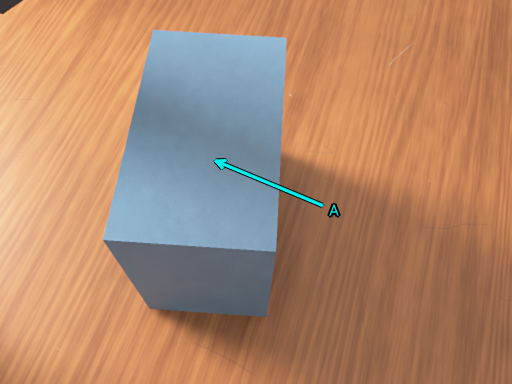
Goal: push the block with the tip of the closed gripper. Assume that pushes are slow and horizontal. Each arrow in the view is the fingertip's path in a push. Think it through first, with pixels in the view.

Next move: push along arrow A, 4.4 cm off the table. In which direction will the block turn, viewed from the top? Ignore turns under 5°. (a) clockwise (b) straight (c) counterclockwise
Center of mass: [213, 182]
Path: [321, 205] to [216, 161]
Looking along the push, its line passes 1.3 cm right of the center of mass.
Pushing on the right turns it counterclockwise.
Answer: c
